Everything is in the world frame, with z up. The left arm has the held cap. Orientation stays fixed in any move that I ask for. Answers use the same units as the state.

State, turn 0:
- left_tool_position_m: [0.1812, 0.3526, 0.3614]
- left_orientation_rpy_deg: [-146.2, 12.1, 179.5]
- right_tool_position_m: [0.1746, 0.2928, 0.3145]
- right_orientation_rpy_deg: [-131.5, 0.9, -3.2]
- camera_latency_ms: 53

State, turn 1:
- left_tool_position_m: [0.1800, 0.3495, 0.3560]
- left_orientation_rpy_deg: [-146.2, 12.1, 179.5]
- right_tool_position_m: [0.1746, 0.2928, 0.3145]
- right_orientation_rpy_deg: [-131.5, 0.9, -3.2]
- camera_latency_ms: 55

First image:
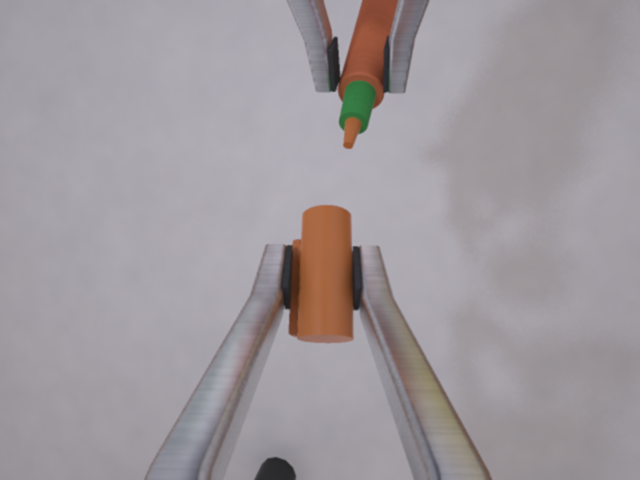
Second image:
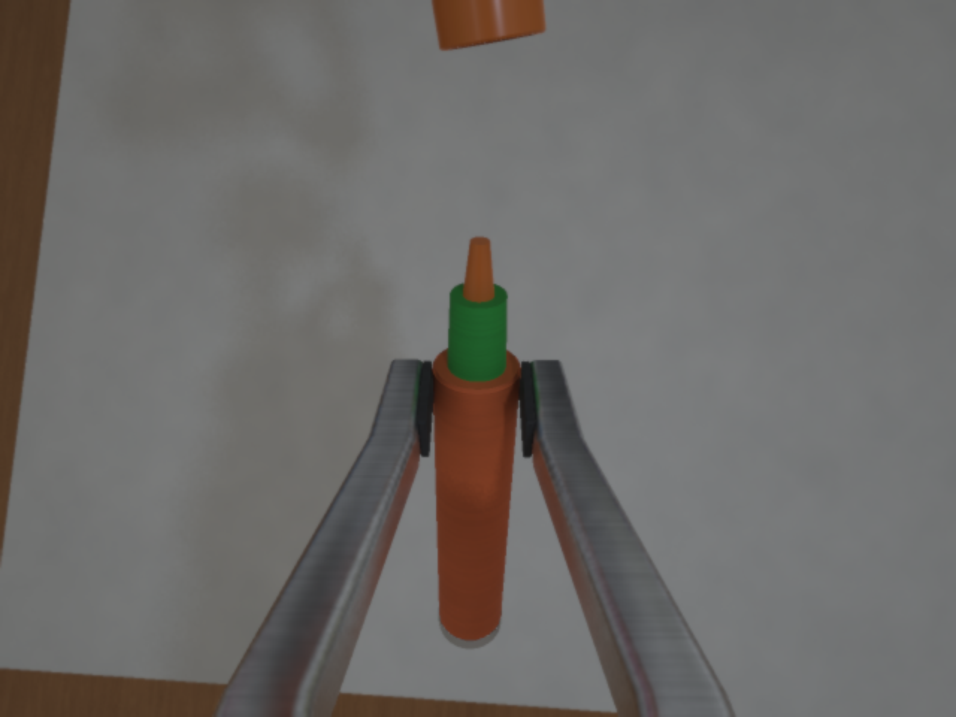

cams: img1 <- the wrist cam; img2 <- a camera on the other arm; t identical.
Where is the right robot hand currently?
[0.1746, 0.2928, 0.3145]
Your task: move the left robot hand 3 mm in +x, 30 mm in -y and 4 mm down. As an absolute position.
[0.1830, 0.3195, 0.3520]
